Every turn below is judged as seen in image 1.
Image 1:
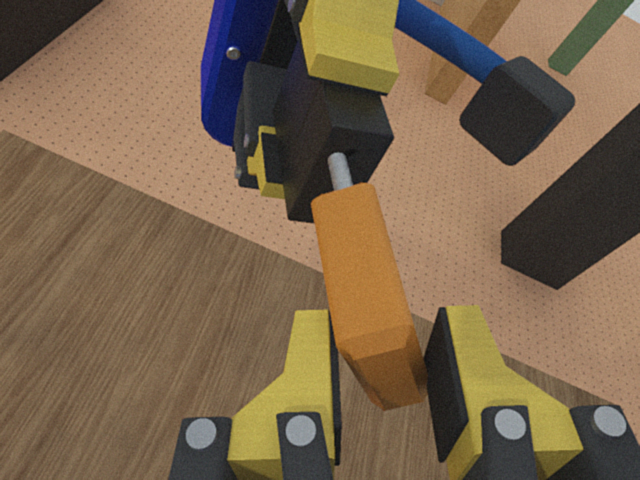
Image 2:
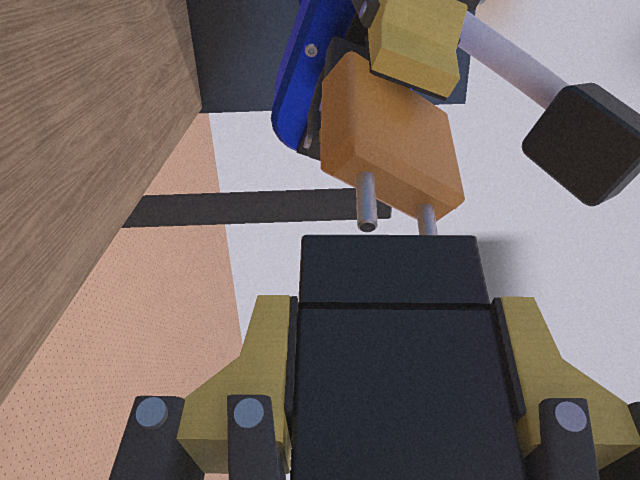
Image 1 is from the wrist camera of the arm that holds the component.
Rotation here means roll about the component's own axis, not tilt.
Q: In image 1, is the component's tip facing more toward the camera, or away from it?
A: away
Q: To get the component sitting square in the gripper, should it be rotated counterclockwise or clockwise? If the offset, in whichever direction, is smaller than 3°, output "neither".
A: clockwise
